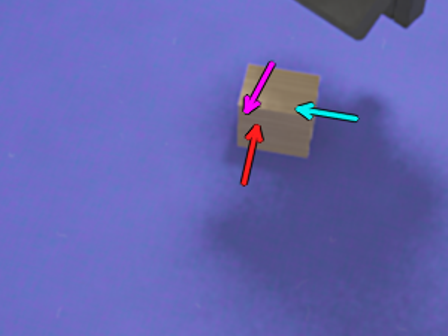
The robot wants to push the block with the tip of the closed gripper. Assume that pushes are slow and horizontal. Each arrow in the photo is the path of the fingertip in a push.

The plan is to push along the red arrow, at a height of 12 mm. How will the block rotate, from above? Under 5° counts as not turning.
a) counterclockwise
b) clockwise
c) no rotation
b
